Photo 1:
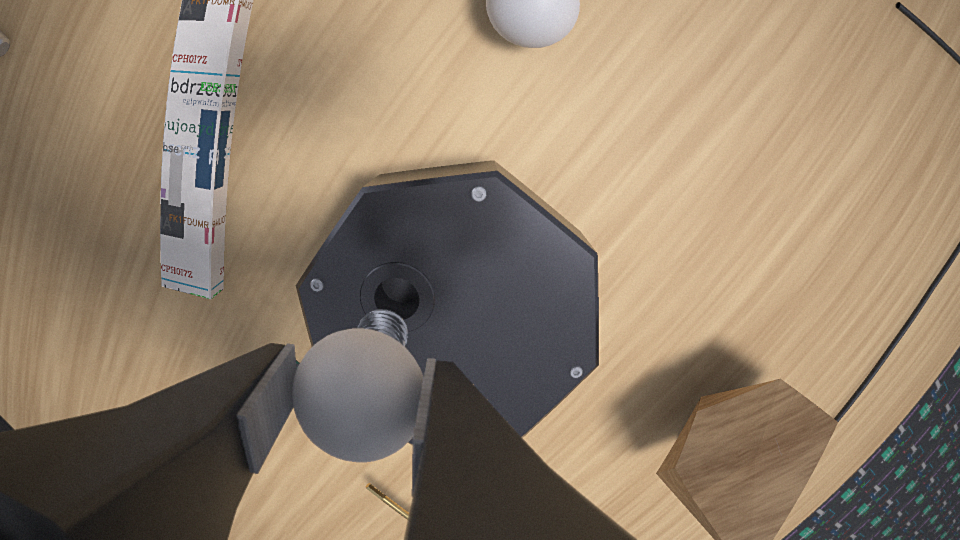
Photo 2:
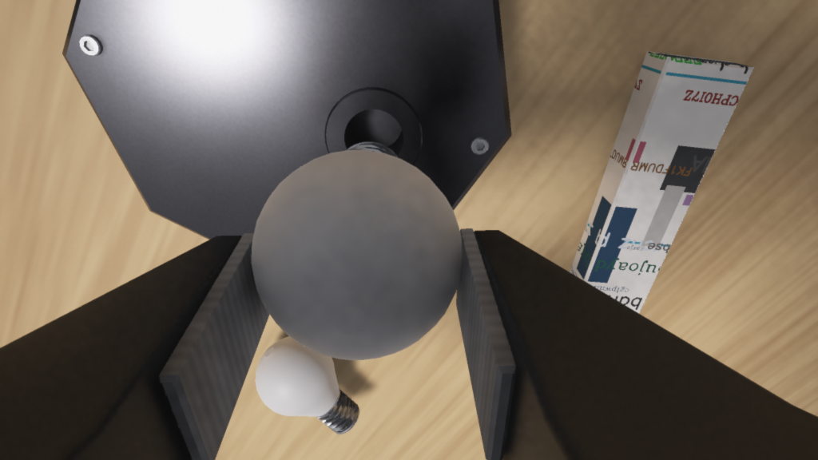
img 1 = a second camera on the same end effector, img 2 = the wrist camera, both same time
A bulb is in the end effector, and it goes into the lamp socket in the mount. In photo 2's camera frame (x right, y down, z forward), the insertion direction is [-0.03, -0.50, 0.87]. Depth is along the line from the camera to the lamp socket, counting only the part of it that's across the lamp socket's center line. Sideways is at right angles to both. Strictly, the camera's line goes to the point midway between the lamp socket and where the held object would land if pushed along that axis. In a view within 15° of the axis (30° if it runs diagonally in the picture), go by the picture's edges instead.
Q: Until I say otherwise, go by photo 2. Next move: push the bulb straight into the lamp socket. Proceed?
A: Yes. It's lined up and straight, so guide it straight in.
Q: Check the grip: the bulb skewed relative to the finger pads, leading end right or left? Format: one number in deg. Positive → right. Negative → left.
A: 0.0
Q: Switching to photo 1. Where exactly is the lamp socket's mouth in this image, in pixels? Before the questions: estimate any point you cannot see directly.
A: [396, 299]
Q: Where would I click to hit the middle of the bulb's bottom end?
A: [383, 331]
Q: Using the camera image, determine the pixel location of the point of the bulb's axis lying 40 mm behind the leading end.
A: [350, 419]
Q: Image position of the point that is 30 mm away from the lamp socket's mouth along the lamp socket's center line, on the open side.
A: [379, 344]
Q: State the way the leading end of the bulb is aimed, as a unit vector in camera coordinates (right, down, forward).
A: [0.01, -0.34, 0.94]
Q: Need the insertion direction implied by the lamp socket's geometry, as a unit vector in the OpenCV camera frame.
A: [0.01, -0.34, 0.94]
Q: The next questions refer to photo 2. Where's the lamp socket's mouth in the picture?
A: [373, 138]
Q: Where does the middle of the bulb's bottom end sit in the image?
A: [370, 173]
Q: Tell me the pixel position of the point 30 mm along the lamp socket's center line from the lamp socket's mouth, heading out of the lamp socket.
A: [367, 187]
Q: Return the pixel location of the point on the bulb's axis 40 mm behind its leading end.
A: [355, 290]
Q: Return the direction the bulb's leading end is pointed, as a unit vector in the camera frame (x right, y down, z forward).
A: [-0.03, -0.49, 0.87]
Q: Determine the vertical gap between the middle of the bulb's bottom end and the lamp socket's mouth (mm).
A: 22.3 mm
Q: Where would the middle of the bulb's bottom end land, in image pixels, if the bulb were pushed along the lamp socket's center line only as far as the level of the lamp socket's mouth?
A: [374, 139]
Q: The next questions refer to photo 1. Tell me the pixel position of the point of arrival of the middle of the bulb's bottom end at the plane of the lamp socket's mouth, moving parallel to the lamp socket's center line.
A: [396, 299]
